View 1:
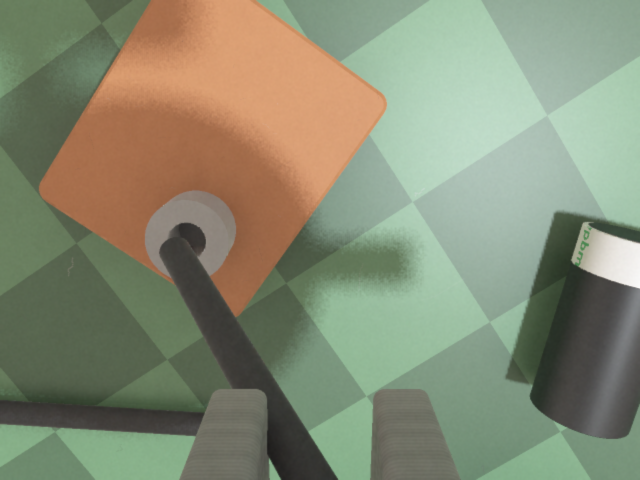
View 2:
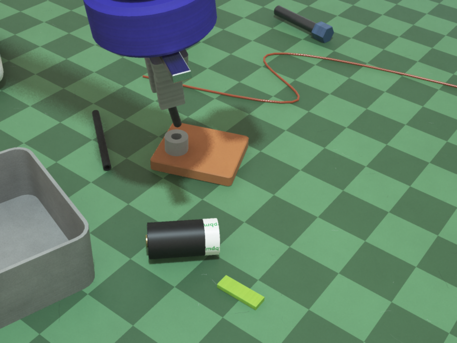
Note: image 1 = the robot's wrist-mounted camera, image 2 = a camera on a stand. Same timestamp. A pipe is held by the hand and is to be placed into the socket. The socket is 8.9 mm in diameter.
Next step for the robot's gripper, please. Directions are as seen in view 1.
Swing the pipe's tail end 27° to the left and 16° toward the top of the picture, pivoting on its tip. Move the pipe 1.0 mm toward the bottom of the picture. Then guide it straight in.
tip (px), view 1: (174, 250)
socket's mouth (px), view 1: (186, 241)
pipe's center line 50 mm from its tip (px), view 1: (264, 402)
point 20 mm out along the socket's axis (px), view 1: (167, 264)
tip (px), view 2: (177, 123)
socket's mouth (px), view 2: (176, 136)
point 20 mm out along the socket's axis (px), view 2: (176, 116)
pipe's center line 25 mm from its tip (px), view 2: (173, 110)
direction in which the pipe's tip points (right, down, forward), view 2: [0.06, 0.34, 0.94]
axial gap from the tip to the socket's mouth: 12.5 mm
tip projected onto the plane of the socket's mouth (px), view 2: (177, 136)
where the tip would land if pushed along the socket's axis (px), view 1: (186, 237)
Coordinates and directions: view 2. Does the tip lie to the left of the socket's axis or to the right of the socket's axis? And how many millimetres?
right, 1.0 mm
